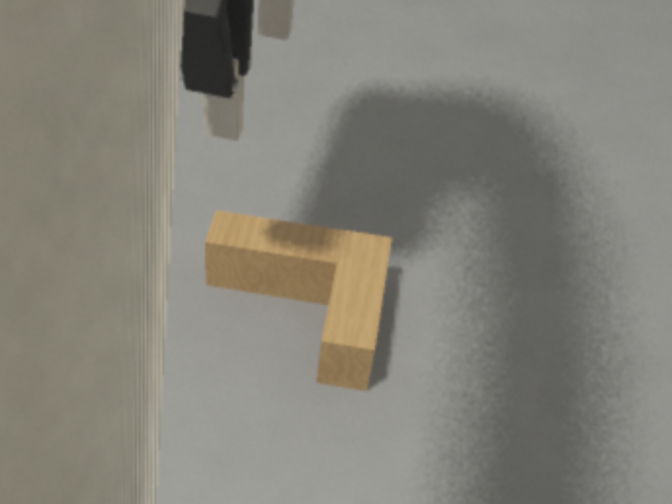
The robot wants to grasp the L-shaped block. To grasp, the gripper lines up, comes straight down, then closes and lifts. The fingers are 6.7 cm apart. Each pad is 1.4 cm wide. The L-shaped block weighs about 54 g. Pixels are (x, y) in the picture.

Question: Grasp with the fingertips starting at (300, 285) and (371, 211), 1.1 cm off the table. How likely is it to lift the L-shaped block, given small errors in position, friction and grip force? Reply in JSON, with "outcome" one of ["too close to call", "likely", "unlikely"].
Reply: {"outcome": "too close to call"}
